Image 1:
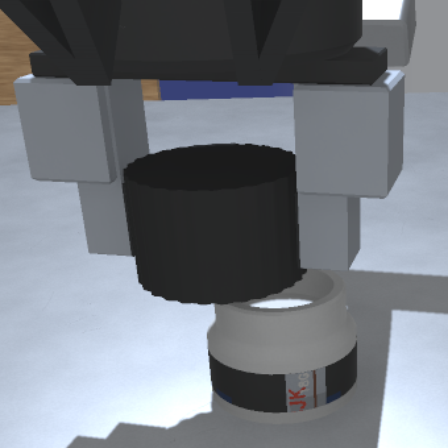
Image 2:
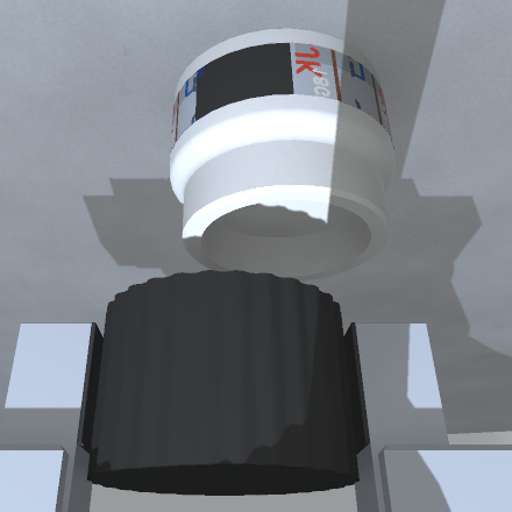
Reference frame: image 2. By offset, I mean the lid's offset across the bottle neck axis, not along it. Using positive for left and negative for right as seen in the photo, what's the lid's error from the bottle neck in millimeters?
+12.8 mm

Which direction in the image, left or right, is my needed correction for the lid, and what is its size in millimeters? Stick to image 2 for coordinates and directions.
Right, 12.8 mm

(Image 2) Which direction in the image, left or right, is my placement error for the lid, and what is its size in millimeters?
Left, 12.8 mm

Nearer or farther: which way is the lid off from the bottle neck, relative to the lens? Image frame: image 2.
Farther

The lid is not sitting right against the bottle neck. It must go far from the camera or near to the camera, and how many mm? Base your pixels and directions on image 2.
Near to the camera, by 13.9 mm.
